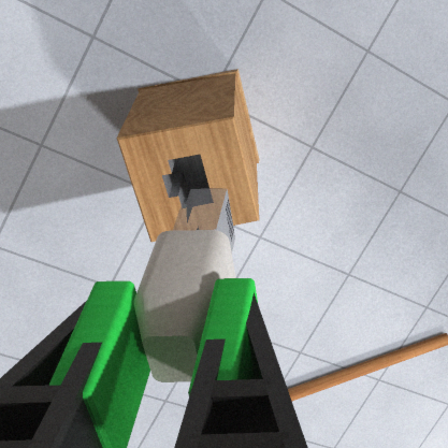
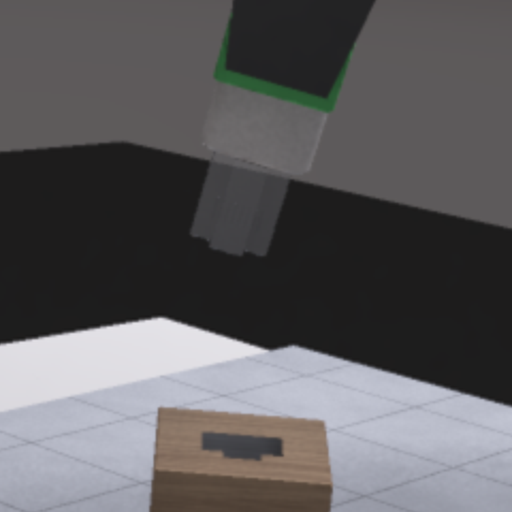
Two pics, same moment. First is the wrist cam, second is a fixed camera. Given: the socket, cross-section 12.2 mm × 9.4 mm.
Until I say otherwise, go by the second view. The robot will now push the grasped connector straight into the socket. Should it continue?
Not yet. Tilt the grasped connector's back end 10.4 degrees left and 9.7 degrees to the far side, pivoting on its tip. Turn it 6.5 degrees counterclockwise, as seen from its back end. Move the grasped connector 4.7 mm right and 7.2 mm to the near side. Then guide it straight in.
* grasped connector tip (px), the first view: (213, 213)
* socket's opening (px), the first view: (191, 181)
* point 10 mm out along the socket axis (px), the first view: (188, 199)
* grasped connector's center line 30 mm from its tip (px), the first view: (181, 328)
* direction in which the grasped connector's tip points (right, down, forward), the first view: [-0.04, -0.60, 0.80]
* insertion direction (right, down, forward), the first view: [-0.20, -0.43, 0.88]
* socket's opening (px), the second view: (242, 444)
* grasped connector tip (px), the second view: (230, 237)
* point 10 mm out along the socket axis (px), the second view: (248, 382)
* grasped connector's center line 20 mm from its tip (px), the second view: (266, 116)
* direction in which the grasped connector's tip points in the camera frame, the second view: [-0.20, 0.82, 0.54]
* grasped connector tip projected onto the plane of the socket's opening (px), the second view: (212, 423)
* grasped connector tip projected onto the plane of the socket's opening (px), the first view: (218, 157)
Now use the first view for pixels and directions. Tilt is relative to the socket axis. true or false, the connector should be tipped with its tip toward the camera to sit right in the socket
false
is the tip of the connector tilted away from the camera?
no
